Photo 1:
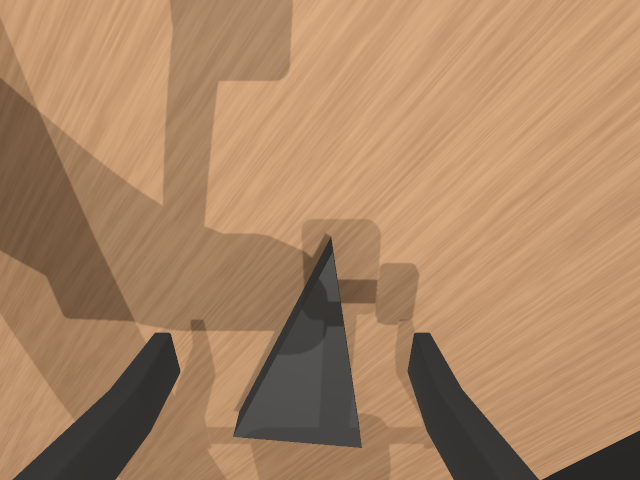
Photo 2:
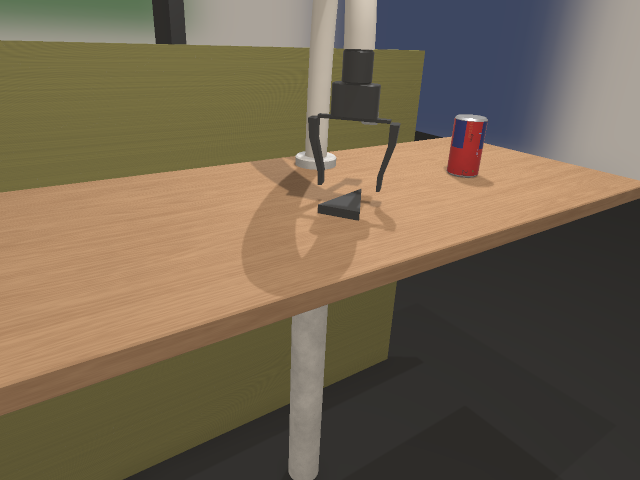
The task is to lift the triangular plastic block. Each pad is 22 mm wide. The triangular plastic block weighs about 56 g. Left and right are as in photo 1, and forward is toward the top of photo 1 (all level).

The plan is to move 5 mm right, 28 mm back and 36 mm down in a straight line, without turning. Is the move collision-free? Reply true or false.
false
